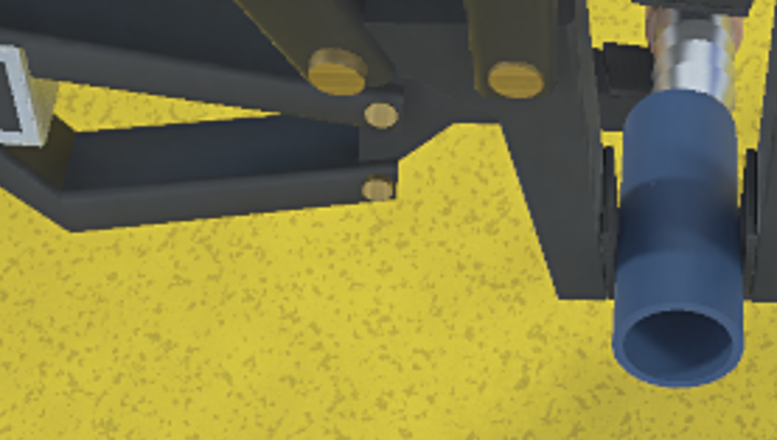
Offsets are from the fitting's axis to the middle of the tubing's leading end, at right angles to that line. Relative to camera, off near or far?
Near

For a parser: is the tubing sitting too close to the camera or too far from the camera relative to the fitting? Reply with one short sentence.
It is too close to the camera.

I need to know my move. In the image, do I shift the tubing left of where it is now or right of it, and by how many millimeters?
Right of it, 2.0 mm

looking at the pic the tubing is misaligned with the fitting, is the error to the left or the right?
to the left

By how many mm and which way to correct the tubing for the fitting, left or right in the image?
2.0 mm right
